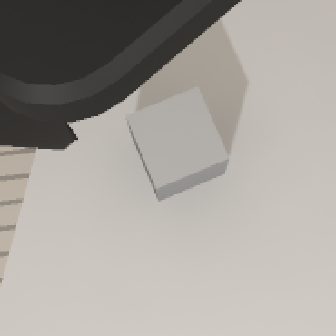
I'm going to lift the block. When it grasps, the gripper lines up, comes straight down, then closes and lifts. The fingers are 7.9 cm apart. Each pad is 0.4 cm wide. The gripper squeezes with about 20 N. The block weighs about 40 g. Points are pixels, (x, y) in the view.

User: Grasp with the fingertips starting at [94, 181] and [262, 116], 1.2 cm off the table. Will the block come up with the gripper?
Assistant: Yes.
